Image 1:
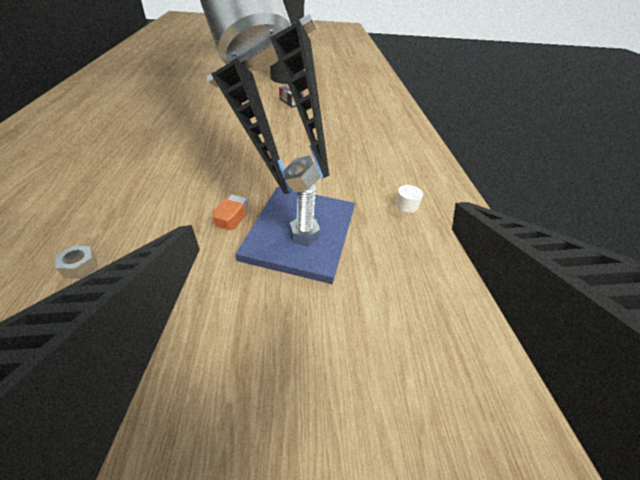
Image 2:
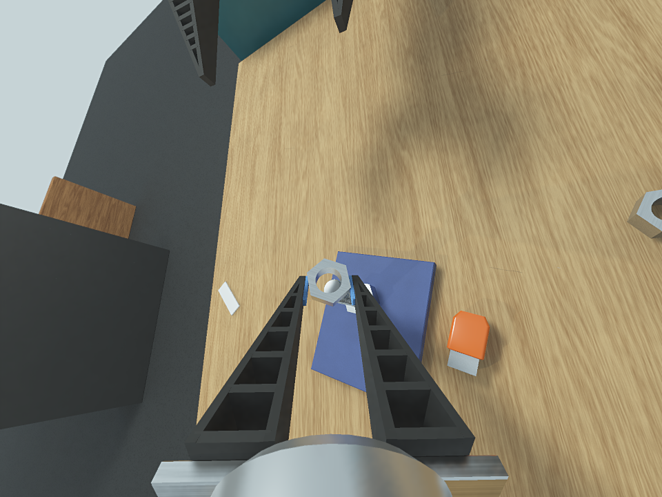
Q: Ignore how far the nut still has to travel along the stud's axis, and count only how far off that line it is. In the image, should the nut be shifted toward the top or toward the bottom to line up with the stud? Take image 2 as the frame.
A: Toward the bottom
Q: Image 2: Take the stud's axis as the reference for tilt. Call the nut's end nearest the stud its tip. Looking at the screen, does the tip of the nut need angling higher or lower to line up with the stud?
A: Higher
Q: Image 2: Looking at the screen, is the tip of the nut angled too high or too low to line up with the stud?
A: Too low
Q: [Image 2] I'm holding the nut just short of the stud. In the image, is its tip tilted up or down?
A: Down
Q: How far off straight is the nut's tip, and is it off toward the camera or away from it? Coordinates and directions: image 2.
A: 27.1°, away from the camera
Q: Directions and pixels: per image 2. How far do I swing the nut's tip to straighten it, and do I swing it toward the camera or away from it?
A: 27.1°, toward the camera
